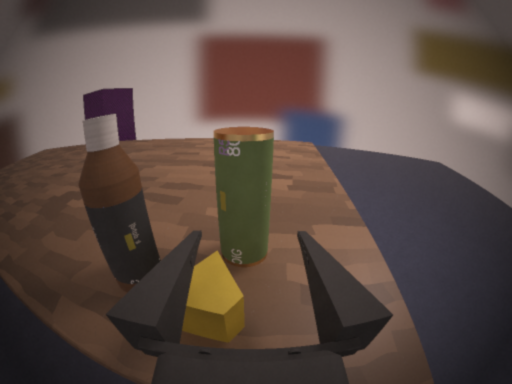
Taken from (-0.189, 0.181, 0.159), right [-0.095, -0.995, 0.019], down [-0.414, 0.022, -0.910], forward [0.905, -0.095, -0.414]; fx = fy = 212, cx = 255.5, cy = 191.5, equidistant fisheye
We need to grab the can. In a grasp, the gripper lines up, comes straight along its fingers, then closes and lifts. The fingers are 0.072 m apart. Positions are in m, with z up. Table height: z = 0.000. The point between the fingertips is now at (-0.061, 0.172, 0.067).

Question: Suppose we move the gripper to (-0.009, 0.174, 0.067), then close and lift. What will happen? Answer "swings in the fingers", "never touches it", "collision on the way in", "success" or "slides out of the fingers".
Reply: success

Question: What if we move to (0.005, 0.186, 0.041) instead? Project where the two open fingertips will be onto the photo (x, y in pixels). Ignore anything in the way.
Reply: (198, 217) and (265, 218)

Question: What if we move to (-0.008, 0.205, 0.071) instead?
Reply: (175, 197) and (248, 198)

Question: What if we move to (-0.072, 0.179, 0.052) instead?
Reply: (192, 257) and (288, 258)

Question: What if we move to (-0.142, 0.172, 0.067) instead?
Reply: (185, 329) and (336, 326)

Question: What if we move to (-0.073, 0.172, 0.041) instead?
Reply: (204, 268) and (296, 268)

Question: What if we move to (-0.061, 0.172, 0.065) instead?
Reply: (202, 234) and (296, 235)

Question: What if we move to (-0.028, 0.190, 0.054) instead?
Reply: (188, 224) and (266, 225)
